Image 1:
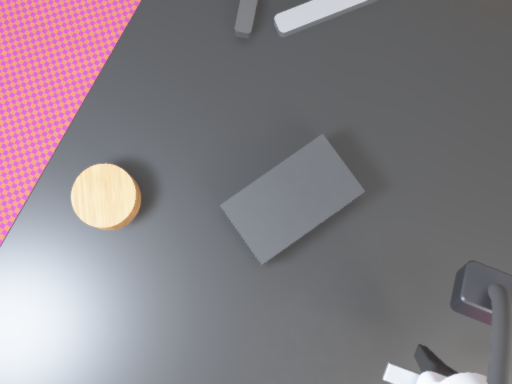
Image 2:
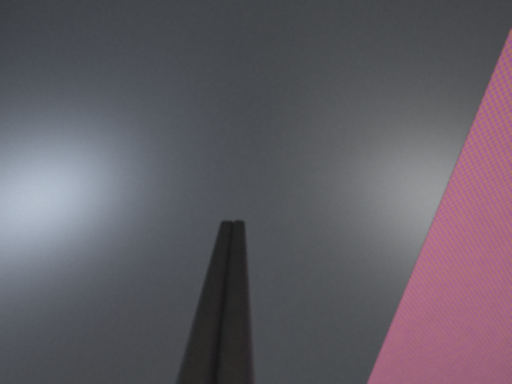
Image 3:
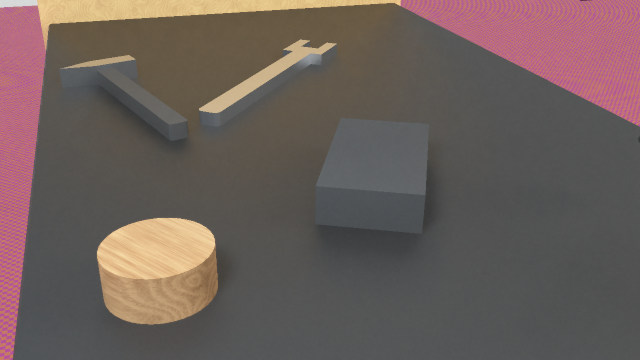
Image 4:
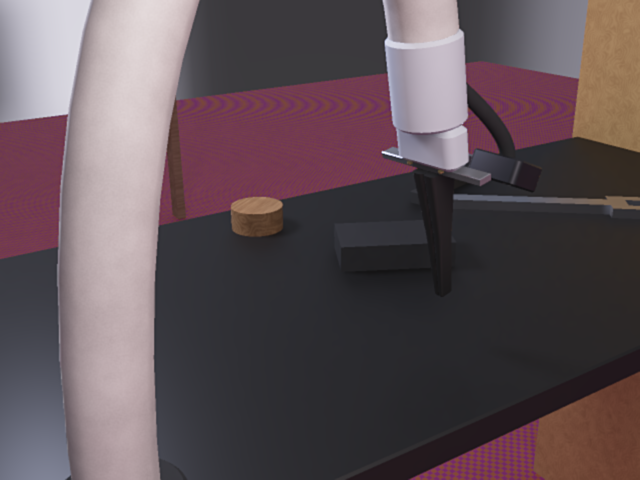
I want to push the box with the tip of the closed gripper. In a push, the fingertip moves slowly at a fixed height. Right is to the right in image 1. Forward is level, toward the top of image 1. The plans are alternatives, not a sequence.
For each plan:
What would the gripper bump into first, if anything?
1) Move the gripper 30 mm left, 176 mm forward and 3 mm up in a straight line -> Nothing
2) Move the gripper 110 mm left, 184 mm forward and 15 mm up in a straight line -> Nothing
